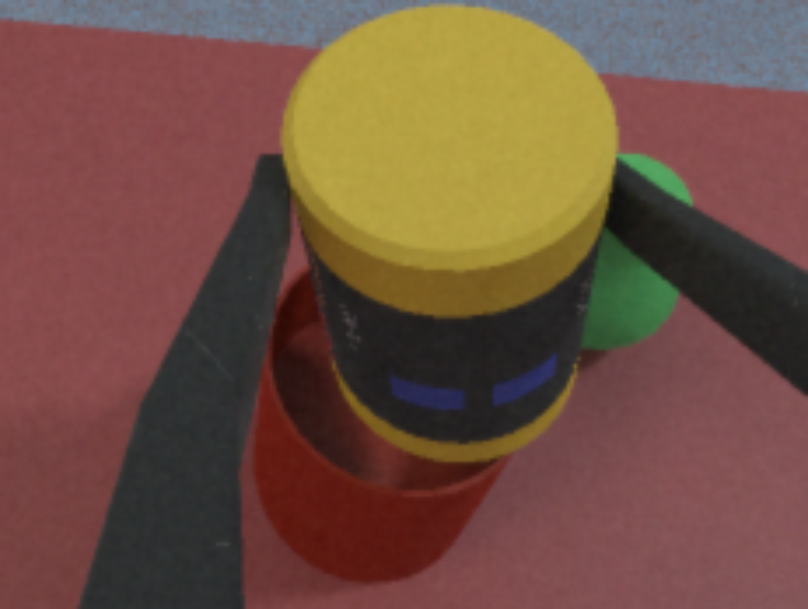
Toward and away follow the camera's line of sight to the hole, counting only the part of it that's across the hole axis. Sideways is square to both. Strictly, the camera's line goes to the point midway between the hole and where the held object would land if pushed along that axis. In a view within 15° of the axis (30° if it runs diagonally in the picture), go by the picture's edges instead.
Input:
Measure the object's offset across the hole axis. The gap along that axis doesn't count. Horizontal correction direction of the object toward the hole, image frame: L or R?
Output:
L

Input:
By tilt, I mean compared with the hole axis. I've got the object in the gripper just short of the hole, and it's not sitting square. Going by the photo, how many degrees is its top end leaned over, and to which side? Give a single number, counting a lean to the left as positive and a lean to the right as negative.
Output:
10°

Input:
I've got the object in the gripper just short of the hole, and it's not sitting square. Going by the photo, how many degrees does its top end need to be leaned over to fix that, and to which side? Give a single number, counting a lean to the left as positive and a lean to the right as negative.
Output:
-10°
